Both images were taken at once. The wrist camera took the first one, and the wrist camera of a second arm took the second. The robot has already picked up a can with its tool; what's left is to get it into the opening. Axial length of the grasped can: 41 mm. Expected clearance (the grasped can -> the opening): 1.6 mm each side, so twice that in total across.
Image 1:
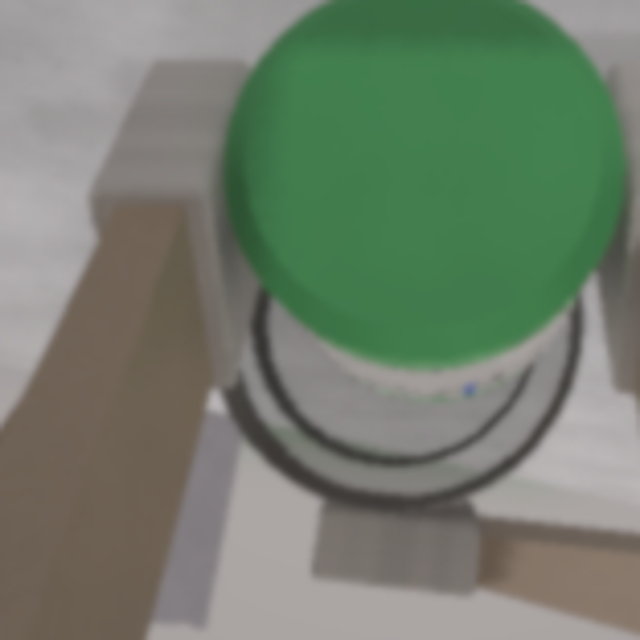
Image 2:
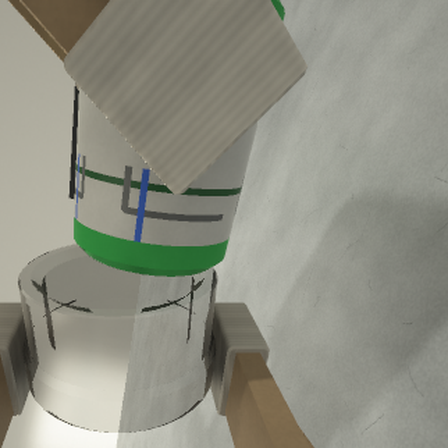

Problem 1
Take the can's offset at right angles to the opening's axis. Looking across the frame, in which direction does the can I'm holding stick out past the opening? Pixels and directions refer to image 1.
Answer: To the right.

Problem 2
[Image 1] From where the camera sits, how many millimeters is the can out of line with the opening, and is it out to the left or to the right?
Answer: 5 mm, to the right

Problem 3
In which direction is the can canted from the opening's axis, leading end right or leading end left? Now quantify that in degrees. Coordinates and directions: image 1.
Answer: 0°

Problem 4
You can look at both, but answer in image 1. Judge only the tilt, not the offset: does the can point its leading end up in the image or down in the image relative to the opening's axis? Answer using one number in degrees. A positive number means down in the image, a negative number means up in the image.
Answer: 7

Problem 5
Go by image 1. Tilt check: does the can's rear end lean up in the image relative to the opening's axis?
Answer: yes

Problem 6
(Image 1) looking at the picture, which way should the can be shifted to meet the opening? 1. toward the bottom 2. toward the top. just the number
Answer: 1

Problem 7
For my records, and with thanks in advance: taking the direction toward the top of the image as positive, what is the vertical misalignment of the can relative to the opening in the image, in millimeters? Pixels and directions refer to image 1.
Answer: +6 mm

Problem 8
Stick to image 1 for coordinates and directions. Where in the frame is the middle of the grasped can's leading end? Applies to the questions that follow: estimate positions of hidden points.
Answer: [434, 261]

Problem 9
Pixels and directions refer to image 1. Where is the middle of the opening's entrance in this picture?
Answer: [394, 316]

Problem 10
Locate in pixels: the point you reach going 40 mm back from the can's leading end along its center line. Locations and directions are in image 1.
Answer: [422, 153]

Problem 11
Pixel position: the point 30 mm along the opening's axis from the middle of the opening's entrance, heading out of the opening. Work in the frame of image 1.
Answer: [376, 306]

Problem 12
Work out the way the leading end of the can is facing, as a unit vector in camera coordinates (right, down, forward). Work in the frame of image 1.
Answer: [0.02, 0.28, 0.96]

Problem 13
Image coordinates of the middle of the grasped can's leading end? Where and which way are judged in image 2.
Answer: [147, 251]

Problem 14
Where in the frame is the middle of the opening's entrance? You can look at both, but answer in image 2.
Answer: [118, 269]

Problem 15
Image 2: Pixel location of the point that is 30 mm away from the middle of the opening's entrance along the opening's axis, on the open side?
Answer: [114, 112]

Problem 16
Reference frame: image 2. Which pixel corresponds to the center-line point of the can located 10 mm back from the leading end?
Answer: [155, 200]

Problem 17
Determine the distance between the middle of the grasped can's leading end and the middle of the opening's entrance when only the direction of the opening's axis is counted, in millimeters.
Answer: 6 mm

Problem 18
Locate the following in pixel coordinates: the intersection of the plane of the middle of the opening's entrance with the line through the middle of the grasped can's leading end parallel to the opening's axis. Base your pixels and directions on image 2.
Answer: [147, 276]

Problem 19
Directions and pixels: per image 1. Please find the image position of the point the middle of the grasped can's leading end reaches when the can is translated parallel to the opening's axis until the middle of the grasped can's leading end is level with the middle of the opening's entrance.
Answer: [435, 265]
